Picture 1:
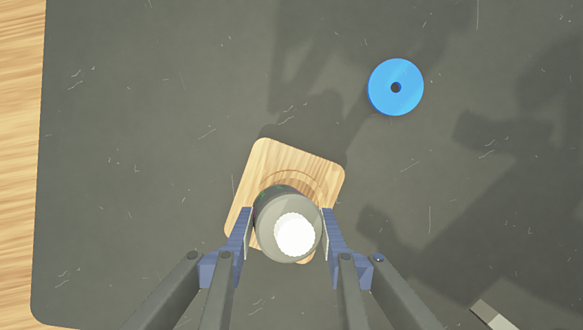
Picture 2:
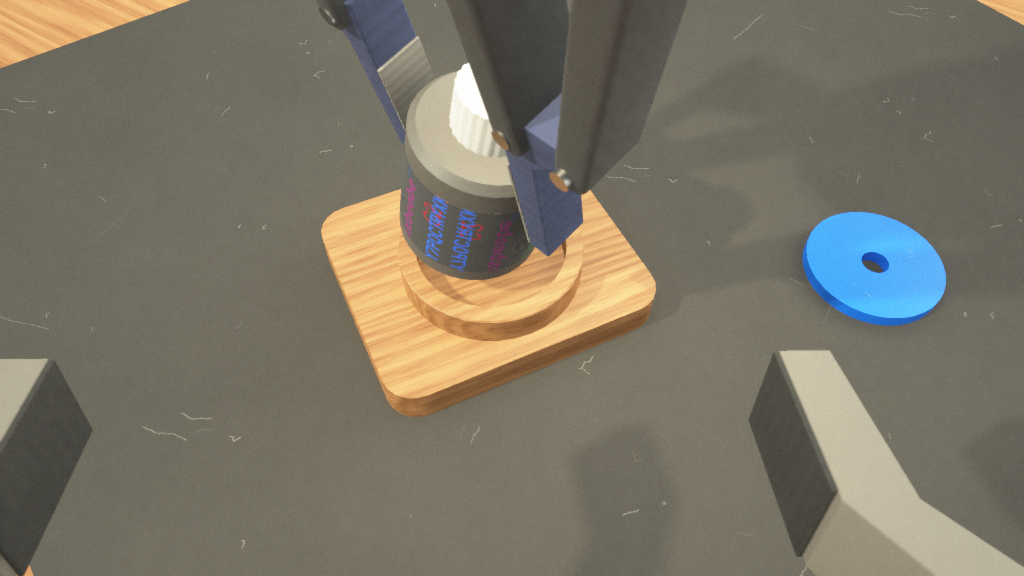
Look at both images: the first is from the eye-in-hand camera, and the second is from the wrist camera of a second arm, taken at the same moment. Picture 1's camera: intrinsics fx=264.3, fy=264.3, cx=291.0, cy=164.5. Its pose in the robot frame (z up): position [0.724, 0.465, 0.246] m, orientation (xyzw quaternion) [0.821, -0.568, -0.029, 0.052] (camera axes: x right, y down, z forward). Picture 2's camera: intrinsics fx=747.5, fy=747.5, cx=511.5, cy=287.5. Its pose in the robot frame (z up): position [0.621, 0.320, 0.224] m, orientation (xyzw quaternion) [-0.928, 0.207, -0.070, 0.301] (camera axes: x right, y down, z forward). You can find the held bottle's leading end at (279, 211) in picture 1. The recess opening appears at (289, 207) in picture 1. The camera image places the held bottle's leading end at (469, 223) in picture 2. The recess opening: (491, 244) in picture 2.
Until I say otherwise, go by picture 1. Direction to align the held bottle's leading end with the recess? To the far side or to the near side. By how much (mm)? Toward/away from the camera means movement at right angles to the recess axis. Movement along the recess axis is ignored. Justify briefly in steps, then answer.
Picture 1: leading end at (279, 211), recess at (289, 207)
Picture 2: leading end at (469, 223), recess at (491, 244)
Let g be the gap along the axis, d the offset away from picture 1's camera, and s the offset to the right in picture 1
s ≈ -7.0 mm
In picture 1 it looks 2.8 mm out along the axis: 0.27 g + 0.96 d + 0.06 s = 2.8
In picture 2 it looks 6.3 mm out along the axis: 0.63 g - 0.51 d - 0.59 s = 6.3
Solving: g = 5.0 mm, d = 1.9 mm
Answer: near side, 1.9 mm
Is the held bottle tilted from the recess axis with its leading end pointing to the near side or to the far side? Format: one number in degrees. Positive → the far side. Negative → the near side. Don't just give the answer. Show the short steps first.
Leading end at (279, 211)
50 mm back along its center line: (294, 235)
If it were straight, that would be at (276, 239)
The difference has a component of 4.2 px to the near side
At about 1.83 px/mm, that's 4.2 / 1.83 = 2.3 mm
Its back end leans asin(2.3 / 50) = 3° that way, so its leading end points to the far side
Answer: +3
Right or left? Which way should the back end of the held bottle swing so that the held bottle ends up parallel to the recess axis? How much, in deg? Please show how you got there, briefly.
Leading end at (279, 211)
50 mm back along its center line: (294, 235)
If it were straight, that would be at (276, 239)
The difference has a component of 18.3 px right
At about 1.9 px/mm, that's 18.3 / 1.9 = 9.6 mm
Its back end leans asin(9.6 / 50) = 11° that way, so its leading end points left
Answer: left, 11°
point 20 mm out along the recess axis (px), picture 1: (289, 215)
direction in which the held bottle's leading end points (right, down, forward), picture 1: [-0.21, -0.08, 0.98]
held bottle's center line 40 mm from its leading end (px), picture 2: (490, 129)
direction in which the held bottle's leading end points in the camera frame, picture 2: [-0.17, 0.49, 0.86]
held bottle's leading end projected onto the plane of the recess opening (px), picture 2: (470, 234)
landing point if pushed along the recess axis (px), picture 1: (279, 209)
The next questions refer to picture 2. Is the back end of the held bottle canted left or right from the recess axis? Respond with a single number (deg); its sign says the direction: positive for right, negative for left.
+9
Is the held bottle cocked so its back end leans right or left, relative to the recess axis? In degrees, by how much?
right, 9°
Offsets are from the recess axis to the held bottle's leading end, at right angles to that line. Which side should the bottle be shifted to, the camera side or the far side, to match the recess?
The camera side, 4.2 mm.
